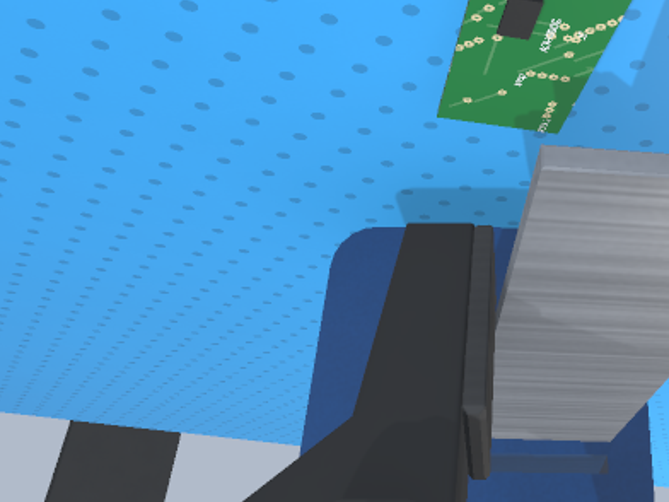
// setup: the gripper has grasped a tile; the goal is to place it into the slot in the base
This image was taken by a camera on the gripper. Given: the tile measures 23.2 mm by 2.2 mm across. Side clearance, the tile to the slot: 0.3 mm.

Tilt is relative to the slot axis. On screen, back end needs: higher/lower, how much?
Lower, 3°
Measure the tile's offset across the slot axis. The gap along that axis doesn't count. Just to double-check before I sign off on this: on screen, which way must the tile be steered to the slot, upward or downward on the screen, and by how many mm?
Downward, 3.1 mm
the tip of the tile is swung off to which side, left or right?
left
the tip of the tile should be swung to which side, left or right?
right
